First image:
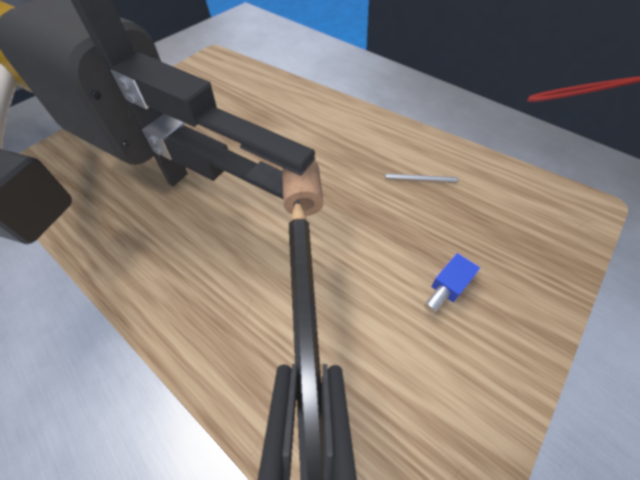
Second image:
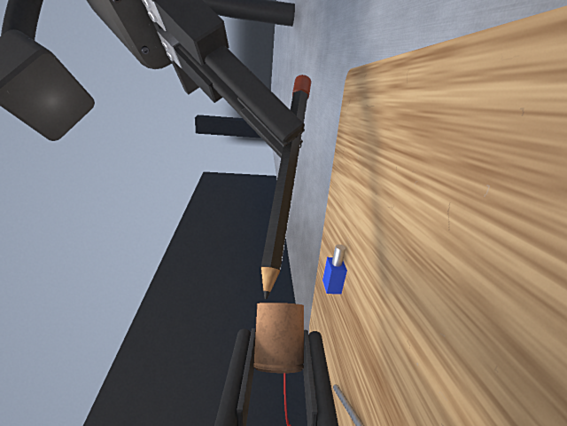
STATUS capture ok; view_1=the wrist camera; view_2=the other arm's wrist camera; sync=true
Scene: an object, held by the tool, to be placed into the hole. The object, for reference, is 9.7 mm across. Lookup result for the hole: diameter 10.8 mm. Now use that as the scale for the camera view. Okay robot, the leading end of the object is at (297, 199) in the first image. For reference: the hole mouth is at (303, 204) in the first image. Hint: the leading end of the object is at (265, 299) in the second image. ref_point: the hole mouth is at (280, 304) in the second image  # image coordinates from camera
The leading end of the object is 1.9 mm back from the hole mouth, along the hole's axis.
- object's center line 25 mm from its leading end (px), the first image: (300, 247)
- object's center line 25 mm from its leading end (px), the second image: (275, 242)
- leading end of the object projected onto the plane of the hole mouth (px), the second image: (265, 303)
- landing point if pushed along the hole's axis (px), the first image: (297, 196)
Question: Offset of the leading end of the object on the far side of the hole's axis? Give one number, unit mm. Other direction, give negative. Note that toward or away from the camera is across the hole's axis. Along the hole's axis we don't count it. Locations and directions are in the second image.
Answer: -3.1
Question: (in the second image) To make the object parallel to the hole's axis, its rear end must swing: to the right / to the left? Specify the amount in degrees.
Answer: 7° left
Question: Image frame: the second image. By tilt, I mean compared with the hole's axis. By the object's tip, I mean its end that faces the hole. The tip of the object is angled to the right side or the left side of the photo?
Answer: It is angled to the left side.
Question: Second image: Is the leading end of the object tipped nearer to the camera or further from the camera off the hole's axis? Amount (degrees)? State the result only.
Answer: 1° further
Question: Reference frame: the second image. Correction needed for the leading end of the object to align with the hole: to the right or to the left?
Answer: right
